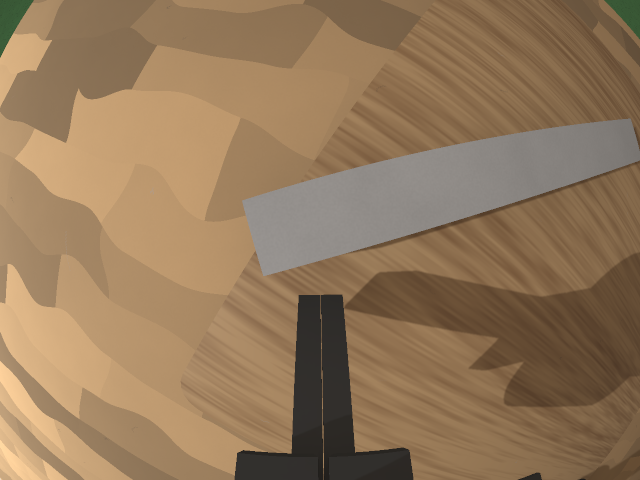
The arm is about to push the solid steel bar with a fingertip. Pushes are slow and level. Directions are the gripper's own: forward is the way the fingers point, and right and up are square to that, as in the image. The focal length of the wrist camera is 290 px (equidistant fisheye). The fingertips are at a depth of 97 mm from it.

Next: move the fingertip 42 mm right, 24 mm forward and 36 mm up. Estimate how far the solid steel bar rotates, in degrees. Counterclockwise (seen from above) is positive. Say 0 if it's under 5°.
-12
